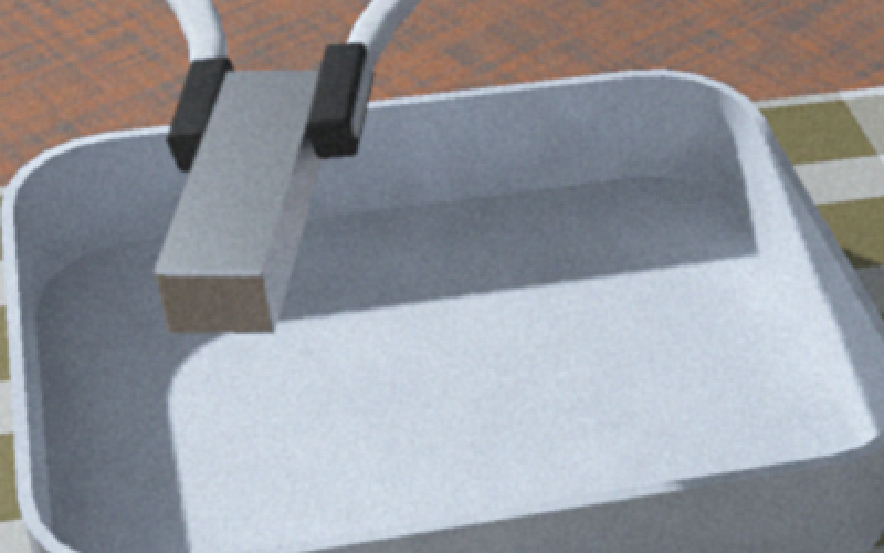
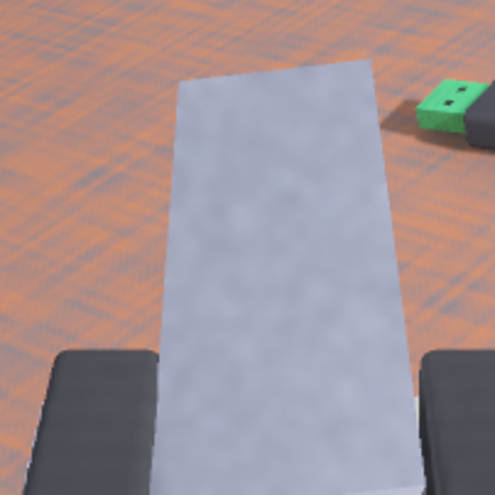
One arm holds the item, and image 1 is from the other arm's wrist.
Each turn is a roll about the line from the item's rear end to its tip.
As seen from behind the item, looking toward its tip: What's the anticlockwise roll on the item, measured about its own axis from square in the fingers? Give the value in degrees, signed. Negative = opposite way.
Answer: 6.8
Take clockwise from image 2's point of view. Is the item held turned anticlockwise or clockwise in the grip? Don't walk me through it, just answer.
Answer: anticlockwise
